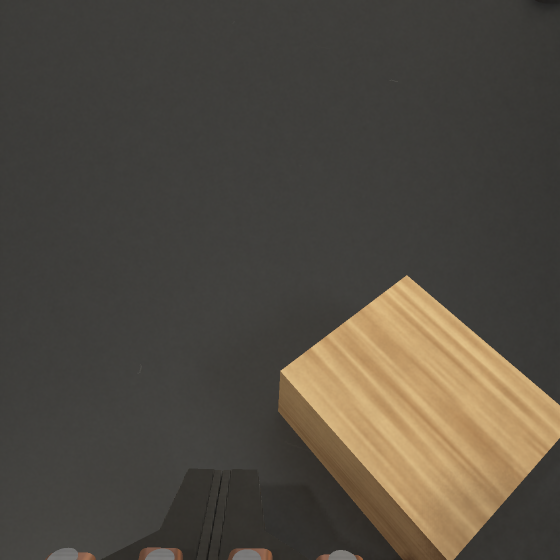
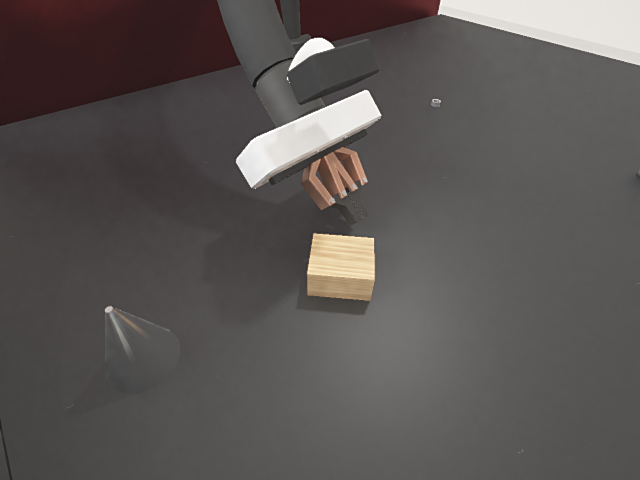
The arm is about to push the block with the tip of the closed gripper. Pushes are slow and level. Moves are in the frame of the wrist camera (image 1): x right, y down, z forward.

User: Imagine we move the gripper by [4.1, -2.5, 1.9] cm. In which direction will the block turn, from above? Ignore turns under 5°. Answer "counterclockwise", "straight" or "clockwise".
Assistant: clockwise

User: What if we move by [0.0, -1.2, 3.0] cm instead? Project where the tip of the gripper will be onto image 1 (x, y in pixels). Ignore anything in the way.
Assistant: [234, 404]
